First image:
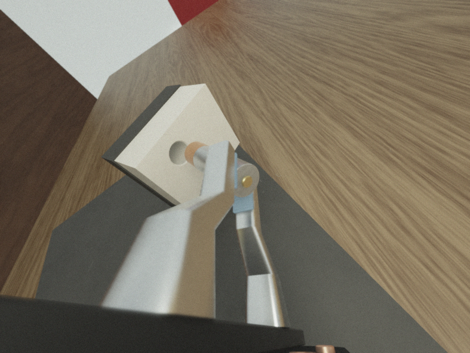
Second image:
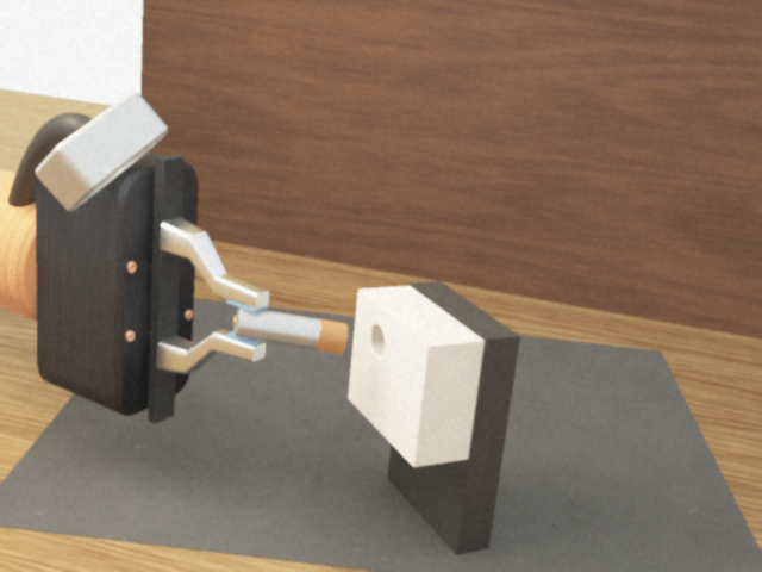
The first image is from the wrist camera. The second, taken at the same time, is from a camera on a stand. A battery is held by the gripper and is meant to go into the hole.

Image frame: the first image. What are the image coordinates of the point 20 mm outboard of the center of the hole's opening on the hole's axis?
[200, 157]

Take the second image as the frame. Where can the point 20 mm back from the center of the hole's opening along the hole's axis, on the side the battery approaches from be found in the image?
[338, 344]

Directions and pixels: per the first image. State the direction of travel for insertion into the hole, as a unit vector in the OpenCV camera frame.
[-0.77, -0.19, 0.60]

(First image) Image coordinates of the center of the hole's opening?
[180, 153]

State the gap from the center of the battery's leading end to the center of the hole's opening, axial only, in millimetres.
17.6 mm

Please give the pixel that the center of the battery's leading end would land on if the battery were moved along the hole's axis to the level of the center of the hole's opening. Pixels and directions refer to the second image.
[378, 336]

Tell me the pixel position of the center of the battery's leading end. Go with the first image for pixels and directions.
[195, 153]

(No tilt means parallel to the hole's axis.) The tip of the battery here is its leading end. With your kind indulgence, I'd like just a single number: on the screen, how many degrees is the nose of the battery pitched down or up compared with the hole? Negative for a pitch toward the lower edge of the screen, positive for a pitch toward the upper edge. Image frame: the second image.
-14°

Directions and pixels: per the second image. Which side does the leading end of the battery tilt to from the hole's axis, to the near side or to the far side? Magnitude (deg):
near side, 11 degrees

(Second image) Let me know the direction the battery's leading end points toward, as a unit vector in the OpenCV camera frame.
[0.95, 0.17, 0.25]

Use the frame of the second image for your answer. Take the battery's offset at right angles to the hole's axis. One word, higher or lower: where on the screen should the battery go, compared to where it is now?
lower

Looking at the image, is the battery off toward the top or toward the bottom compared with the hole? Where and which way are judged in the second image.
It's off toward the top of the image.

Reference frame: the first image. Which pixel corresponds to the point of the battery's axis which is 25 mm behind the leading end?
[216, 164]

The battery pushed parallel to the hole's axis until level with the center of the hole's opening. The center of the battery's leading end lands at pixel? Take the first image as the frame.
[178, 149]

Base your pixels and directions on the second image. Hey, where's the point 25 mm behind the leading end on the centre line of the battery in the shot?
[291, 330]

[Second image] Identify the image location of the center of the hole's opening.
[377, 341]

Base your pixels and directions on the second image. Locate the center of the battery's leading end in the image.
[343, 339]

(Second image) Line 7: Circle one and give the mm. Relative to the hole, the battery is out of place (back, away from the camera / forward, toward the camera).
Forward, toward the camera, 1.7 mm
